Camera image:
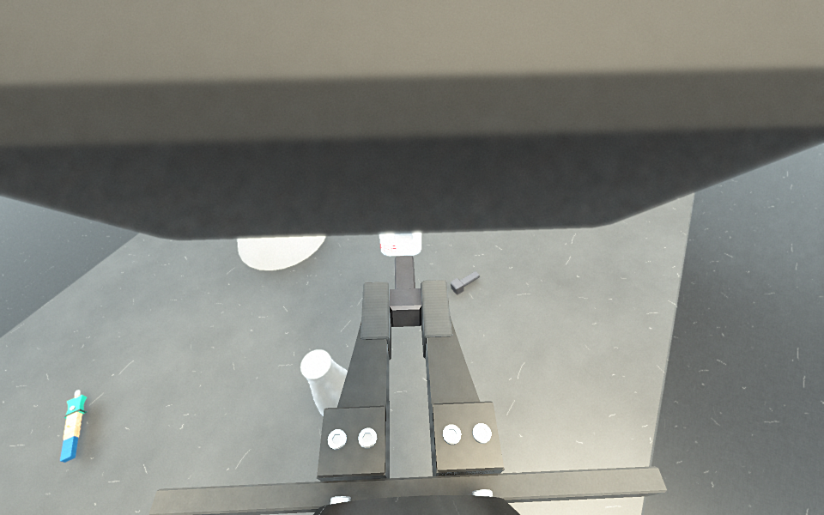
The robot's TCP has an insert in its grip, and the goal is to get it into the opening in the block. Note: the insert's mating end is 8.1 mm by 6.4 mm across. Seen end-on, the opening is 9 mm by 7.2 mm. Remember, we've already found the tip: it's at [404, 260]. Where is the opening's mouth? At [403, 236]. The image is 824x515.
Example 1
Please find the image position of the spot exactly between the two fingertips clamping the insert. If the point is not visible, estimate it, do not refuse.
[405, 294]
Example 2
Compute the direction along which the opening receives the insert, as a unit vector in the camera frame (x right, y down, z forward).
[-0.04, -0.65, 0.76]
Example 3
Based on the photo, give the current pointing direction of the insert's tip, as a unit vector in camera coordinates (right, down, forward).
[-0.04, -0.65, 0.76]
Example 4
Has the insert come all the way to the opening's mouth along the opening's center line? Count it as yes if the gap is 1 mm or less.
no
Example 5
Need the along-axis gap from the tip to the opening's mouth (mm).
16.0
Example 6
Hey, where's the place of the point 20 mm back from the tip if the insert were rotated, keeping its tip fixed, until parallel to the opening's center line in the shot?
[405, 294]
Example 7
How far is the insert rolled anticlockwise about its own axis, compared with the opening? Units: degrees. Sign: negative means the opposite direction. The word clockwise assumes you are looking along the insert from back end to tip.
0.0
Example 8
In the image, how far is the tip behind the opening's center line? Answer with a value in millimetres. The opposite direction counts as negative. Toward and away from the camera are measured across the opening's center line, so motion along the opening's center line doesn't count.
0.0
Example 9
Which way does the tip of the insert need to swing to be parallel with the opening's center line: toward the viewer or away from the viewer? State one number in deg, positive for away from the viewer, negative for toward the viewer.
0.0
